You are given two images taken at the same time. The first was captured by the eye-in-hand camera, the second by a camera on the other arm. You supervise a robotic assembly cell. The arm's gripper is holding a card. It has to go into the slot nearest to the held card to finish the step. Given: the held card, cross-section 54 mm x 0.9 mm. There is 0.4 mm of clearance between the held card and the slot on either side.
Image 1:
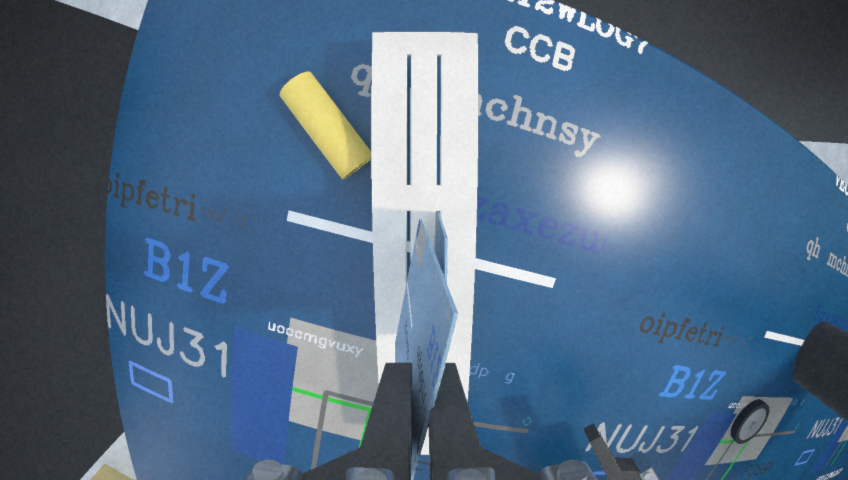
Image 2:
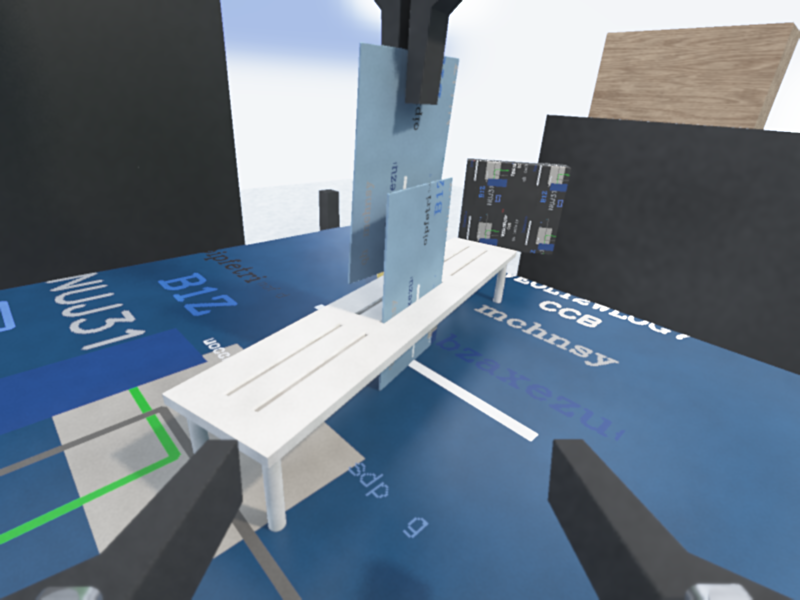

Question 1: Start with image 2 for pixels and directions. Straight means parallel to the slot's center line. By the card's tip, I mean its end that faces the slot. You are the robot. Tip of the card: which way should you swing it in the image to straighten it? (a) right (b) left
a

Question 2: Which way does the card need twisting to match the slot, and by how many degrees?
Counterclockwise, 11°

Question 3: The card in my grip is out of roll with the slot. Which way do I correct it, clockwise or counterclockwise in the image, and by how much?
Counterclockwise, by 11°.

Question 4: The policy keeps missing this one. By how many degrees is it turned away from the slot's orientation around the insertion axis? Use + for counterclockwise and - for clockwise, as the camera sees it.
-11°

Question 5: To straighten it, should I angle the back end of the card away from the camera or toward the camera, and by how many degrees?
Away from the camera, 3 degrees

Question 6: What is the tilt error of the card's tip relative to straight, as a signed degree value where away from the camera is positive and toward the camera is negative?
+3°

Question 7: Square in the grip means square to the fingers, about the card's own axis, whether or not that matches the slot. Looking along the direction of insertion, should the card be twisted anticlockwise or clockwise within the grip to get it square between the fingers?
anticlockwise
